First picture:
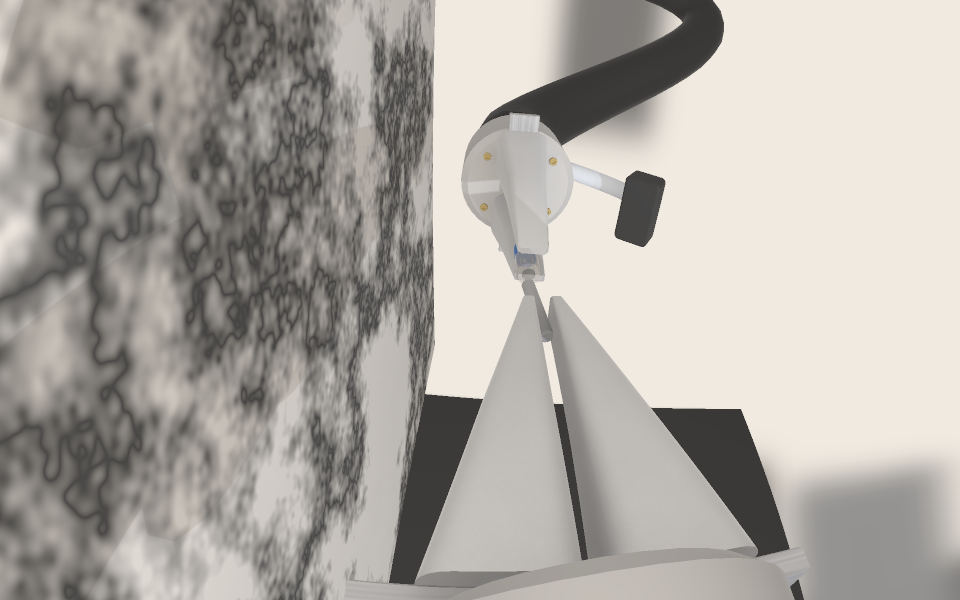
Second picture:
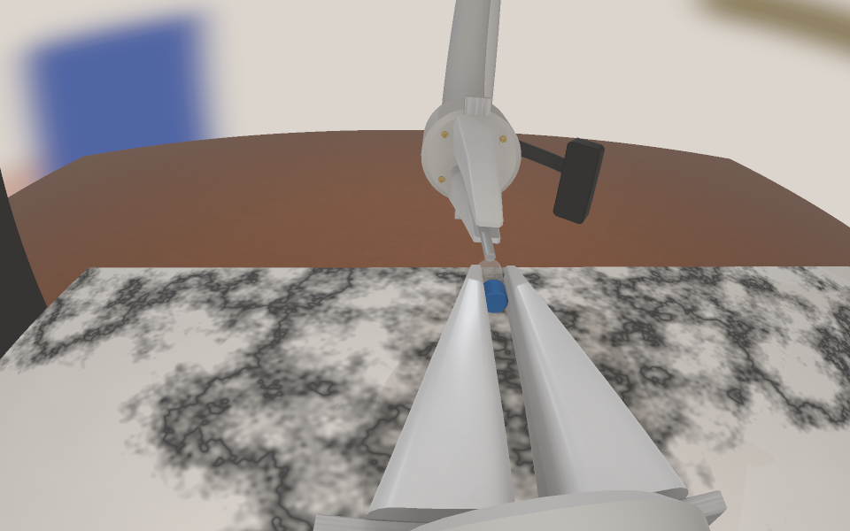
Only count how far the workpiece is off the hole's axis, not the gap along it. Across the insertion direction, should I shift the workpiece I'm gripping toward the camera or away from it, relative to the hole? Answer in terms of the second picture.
I should shift it toward the camera.
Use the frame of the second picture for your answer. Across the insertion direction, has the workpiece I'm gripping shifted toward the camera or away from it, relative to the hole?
It has shifted away from the camera.
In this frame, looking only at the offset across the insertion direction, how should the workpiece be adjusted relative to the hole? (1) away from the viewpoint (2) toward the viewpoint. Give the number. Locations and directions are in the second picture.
2
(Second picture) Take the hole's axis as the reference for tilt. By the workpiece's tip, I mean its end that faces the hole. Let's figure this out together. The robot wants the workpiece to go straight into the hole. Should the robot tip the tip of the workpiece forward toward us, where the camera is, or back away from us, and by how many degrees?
Forward toward us, 9 degrees.
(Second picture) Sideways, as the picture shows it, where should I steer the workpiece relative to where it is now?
Further left
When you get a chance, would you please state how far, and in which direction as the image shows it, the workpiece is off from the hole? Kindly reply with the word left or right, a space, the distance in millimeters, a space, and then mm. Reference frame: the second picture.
right 1.6 mm
